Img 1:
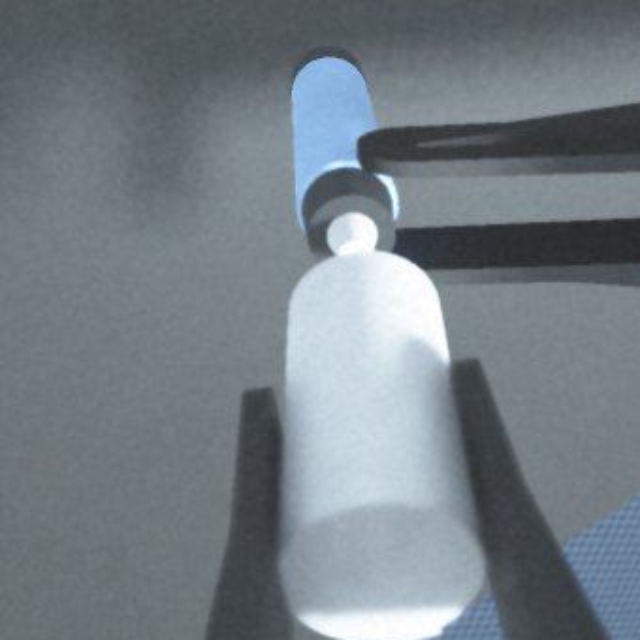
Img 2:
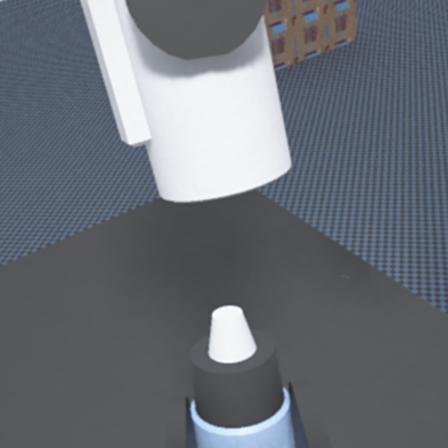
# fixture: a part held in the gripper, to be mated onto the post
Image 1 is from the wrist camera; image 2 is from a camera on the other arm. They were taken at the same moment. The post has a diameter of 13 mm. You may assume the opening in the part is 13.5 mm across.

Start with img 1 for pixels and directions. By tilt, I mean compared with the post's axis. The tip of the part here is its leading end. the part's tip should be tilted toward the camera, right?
no
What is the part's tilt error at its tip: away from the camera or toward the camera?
The tip is off by 5° toward the camera.
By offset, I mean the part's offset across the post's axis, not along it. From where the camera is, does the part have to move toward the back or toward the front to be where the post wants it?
back
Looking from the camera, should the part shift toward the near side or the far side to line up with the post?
Far side
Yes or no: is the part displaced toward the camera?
Yes
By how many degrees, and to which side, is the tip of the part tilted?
3° to the right
